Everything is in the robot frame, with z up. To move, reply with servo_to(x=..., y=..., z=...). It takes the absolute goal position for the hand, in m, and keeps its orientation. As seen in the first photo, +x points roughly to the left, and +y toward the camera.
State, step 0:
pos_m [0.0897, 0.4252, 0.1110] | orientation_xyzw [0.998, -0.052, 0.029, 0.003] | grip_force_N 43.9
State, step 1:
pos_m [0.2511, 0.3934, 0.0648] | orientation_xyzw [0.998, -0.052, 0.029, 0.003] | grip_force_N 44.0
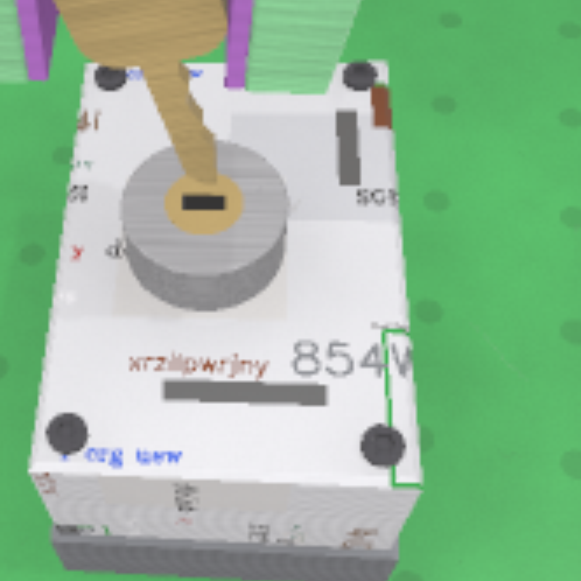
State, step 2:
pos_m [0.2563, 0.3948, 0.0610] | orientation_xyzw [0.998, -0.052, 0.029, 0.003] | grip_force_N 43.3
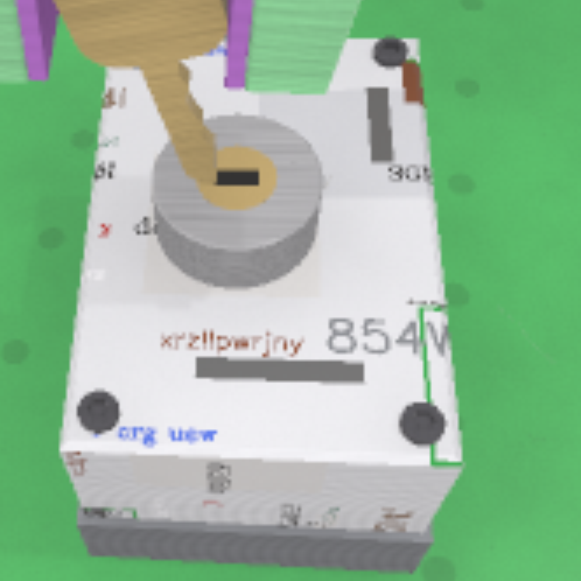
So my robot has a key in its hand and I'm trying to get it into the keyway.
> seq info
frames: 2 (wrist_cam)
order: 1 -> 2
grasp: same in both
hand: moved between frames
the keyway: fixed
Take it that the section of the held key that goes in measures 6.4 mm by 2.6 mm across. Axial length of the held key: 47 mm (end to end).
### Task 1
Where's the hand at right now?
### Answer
[0.2563, 0.3948, 0.0610]
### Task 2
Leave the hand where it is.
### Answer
servo_to(x=0.2563, y=0.3948, z=0.0610)
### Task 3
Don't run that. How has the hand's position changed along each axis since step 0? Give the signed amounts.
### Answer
[0.1666, -0.0304, -0.0500]
